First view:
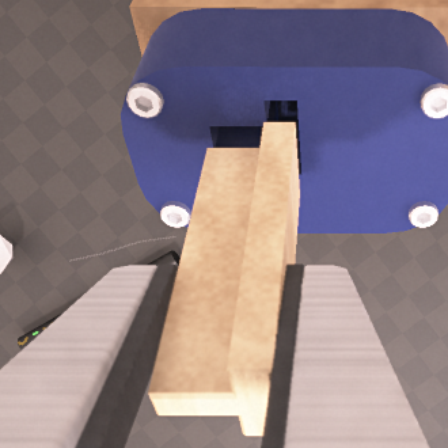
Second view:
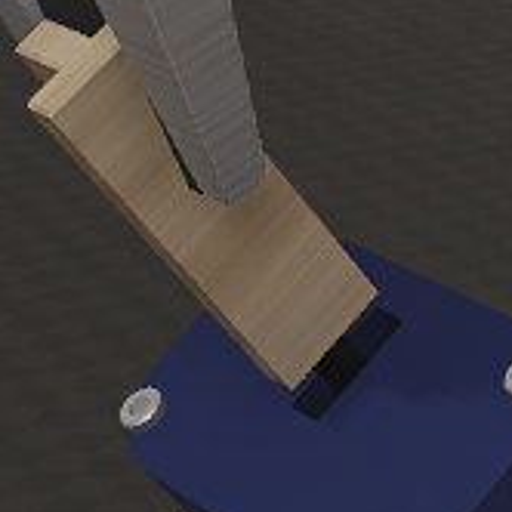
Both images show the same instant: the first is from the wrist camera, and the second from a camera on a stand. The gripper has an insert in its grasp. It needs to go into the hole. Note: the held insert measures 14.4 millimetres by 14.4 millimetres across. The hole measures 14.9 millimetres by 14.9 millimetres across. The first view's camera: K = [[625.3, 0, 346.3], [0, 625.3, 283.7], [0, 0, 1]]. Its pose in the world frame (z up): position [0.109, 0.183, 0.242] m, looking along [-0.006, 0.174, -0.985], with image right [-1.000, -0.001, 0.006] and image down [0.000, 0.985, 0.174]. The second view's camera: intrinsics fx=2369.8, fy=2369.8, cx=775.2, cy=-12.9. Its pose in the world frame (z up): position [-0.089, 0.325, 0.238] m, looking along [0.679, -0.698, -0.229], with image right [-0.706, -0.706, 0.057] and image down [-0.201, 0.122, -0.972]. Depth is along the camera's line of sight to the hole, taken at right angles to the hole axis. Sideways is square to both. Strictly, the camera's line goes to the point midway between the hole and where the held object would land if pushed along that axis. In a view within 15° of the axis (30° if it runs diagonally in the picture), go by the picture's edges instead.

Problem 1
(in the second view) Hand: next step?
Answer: It's lined up and straight, so slide it straight in.
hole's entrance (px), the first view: (255, 139)
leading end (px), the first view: (254, 157)
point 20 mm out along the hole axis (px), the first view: (243, 218)
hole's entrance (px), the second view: (323, 350)
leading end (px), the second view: (301, 324)
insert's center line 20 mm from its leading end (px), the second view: (205, 213)
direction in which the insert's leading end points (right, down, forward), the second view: [0.39, 0.69, 0.61]
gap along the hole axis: 5 mm
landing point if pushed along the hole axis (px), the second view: (324, 351)
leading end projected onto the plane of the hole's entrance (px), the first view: (256, 139)
